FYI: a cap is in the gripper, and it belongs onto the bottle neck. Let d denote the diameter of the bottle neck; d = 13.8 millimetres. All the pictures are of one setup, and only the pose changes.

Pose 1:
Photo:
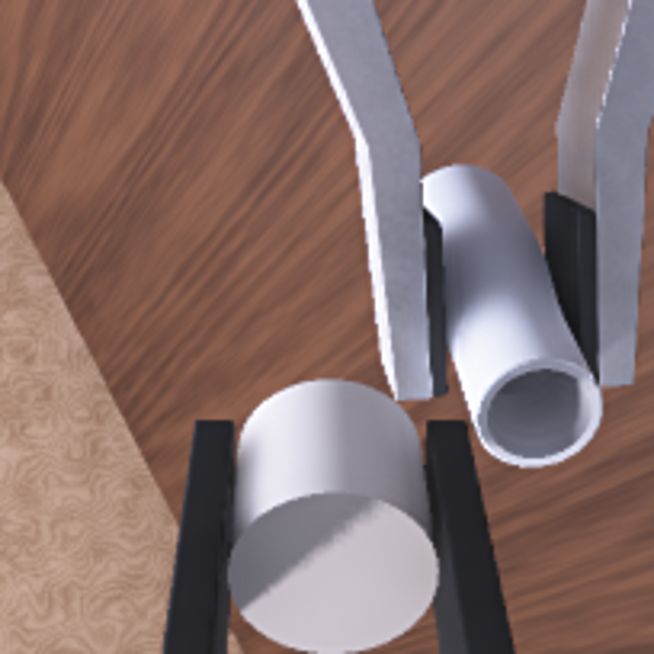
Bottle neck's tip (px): [539, 414]
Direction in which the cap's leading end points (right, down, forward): [0.00, -0.46, 0.89]

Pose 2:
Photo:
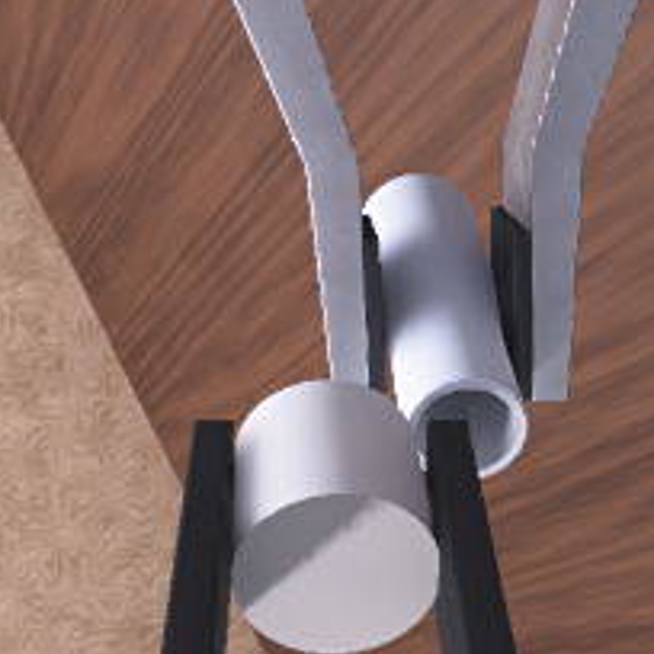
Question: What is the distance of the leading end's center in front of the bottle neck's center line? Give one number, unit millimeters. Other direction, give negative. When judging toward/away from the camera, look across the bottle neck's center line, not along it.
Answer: 3.3
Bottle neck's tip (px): [466, 431]
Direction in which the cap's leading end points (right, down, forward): [-0.04, -0.47, 0.88]

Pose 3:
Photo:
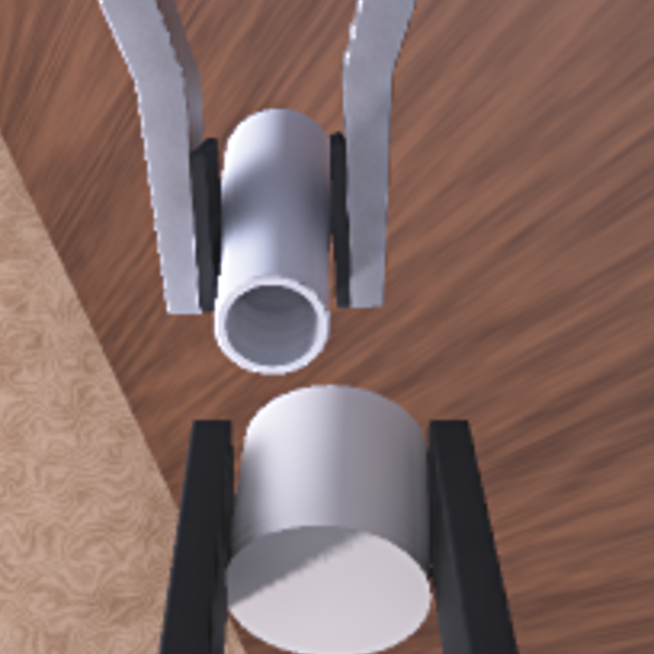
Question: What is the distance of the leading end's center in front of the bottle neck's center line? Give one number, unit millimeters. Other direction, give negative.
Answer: -3.7
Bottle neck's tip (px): [272, 326]
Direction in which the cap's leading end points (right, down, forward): [0.07, -0.60, 0.80]

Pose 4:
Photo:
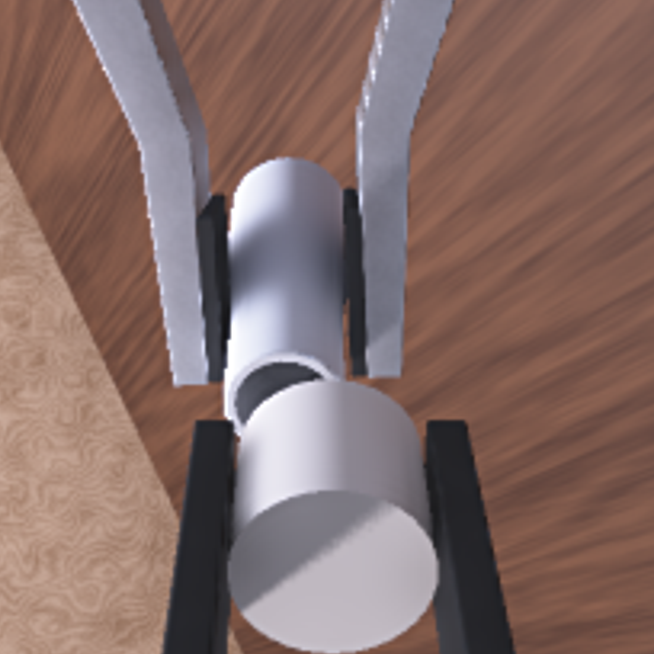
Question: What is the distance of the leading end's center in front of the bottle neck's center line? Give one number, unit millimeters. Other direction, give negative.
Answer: -0.4
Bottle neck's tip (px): [284, 404]
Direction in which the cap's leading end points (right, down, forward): [0.01, -0.45, 0.89]

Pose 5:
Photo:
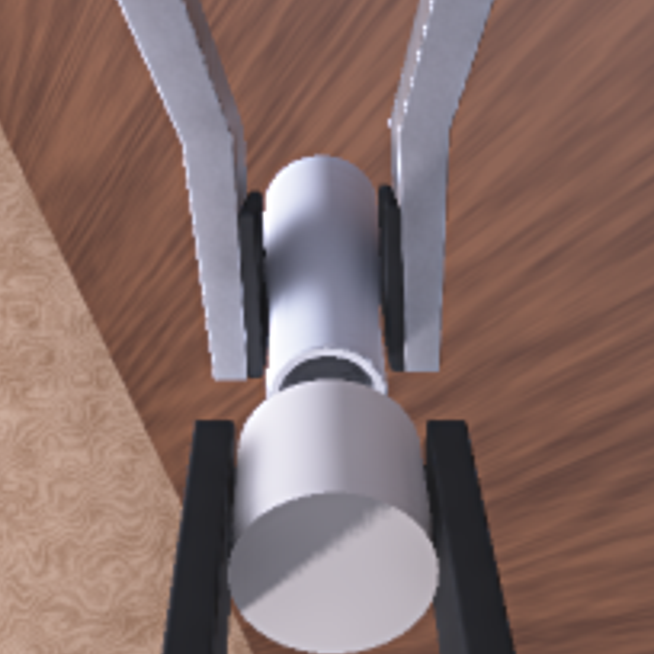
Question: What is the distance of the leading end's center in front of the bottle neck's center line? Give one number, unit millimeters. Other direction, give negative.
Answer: 0.0
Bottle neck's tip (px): [327, 398]
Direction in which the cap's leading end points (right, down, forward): [0.00, -0.46, 0.89]

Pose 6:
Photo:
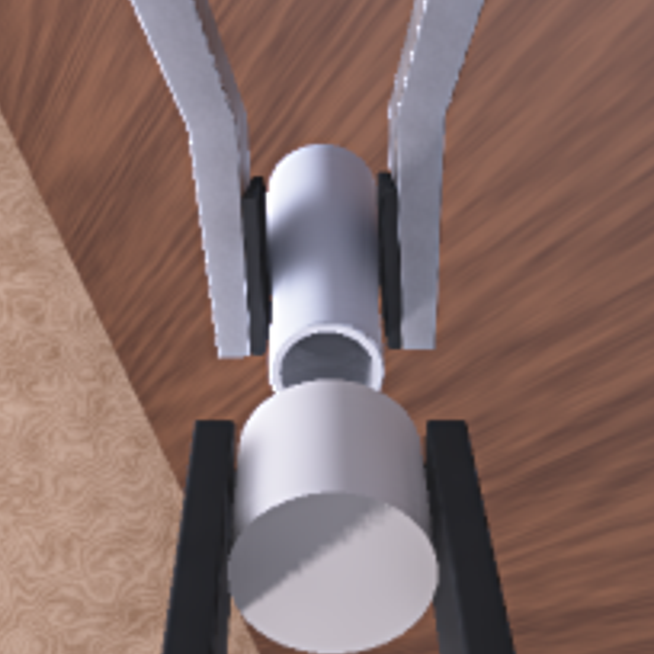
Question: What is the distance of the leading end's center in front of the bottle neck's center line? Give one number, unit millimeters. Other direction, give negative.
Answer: 0.6
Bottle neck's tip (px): [327, 372]
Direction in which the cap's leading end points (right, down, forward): [0.01, -0.46, 0.89]

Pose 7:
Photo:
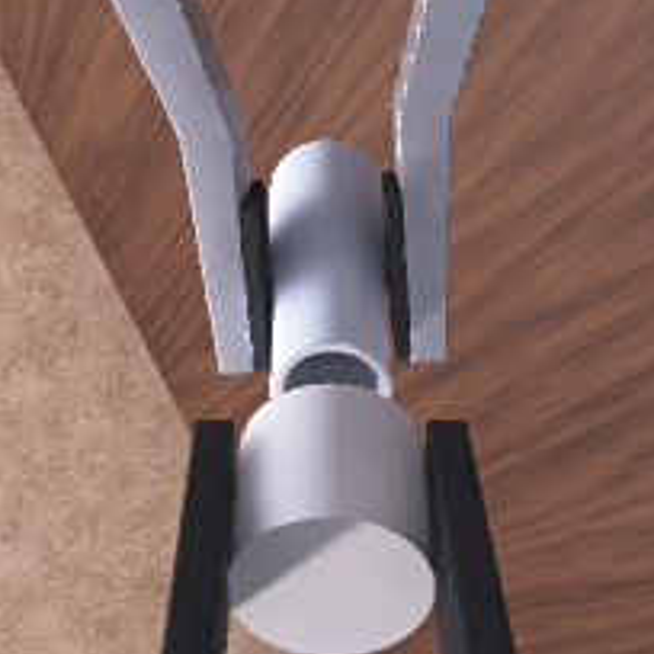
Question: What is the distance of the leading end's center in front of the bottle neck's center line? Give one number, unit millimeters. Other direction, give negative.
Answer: 0.0
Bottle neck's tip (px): [331, 392]
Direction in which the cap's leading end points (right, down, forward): [0.03, -0.57, 0.82]

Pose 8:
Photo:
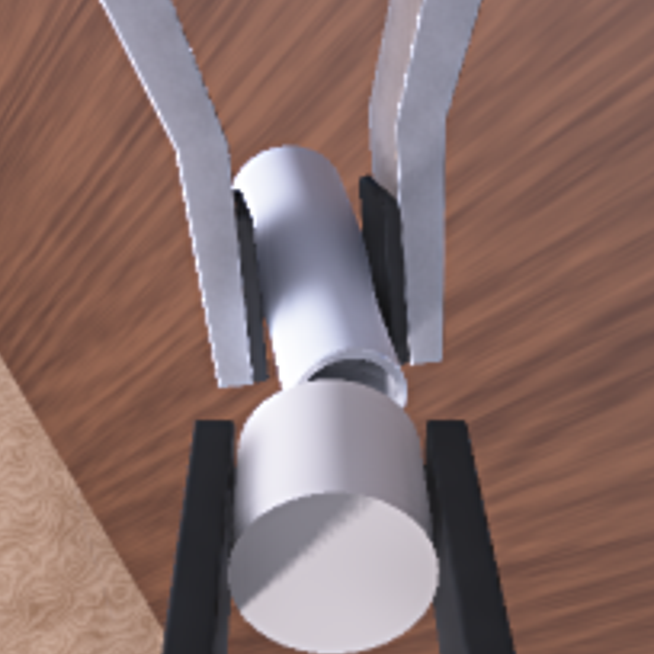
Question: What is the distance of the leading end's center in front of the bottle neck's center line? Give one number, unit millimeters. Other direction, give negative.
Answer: 0.9
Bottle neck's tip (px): [348, 400]
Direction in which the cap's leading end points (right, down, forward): [0.00, -0.46, 0.89]
